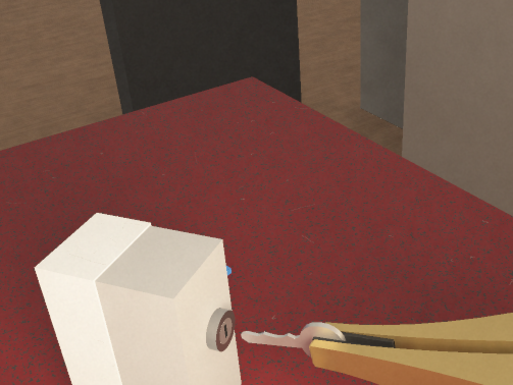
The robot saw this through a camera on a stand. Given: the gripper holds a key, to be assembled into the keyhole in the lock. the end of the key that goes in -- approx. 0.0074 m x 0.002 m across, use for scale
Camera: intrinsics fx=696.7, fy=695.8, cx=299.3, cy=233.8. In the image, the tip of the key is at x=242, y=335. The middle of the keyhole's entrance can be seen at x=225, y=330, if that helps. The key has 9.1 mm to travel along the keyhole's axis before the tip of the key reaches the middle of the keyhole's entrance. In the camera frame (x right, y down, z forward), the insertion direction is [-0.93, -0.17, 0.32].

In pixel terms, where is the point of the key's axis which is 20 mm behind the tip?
x=278, y=338
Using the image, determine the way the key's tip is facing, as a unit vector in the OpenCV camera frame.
[-0.91, -0.03, 0.41]
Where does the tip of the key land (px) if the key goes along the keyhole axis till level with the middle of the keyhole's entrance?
x=225, y=331
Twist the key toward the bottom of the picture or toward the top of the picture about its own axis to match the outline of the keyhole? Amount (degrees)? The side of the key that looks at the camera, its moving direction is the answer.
Unclear from this view: probably between 16° up and 15° down. I'd look again from closer, or from another side.
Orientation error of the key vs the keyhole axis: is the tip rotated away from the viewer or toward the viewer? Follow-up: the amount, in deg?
Away, 7°
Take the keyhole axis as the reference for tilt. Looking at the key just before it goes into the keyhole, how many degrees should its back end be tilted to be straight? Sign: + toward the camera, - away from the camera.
-7°
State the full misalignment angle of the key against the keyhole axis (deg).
10°
